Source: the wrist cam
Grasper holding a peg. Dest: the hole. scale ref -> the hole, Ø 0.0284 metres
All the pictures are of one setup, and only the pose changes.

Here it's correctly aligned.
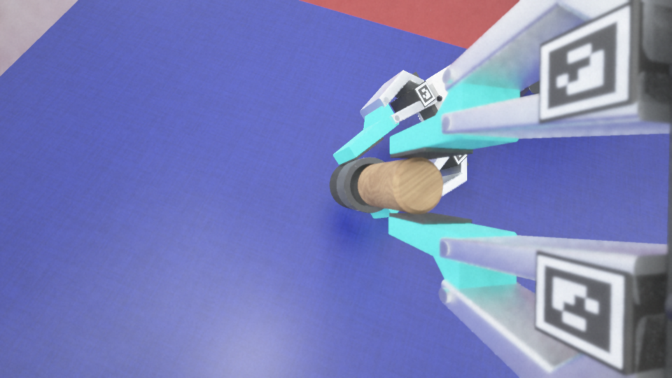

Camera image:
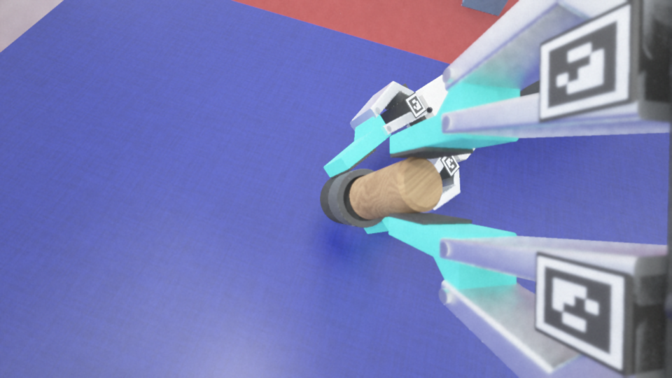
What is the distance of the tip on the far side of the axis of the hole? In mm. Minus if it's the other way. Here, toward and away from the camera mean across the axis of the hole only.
0.6

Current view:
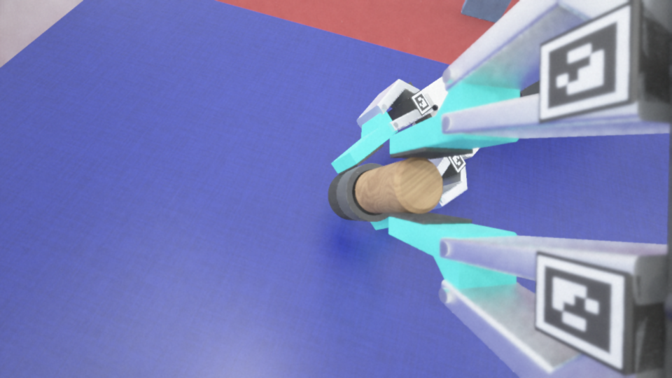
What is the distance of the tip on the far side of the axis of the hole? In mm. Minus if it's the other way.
0.2

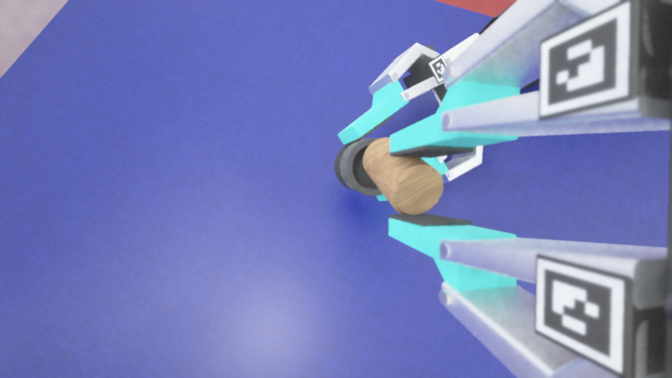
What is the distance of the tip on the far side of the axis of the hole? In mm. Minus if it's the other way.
3.5

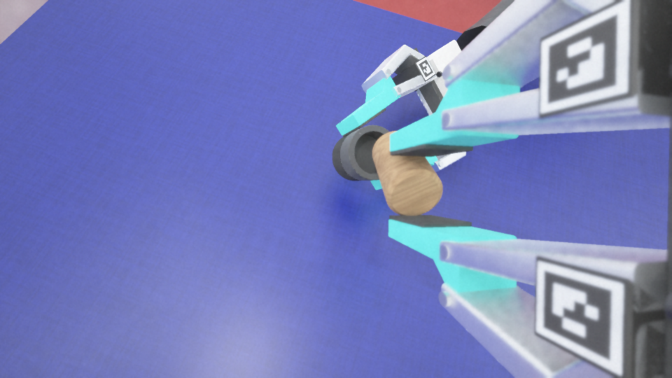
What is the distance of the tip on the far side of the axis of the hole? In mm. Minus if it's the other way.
3.7

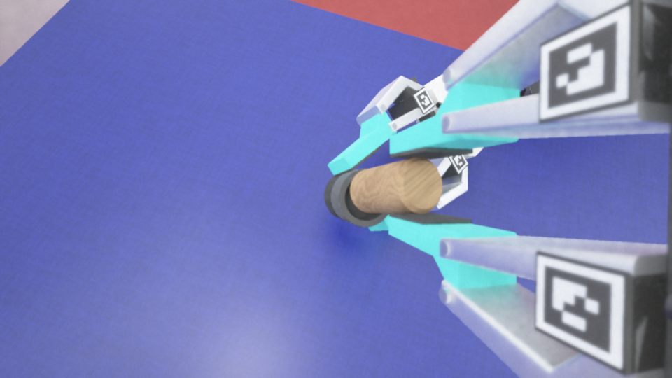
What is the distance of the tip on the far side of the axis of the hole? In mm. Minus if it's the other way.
-0.5
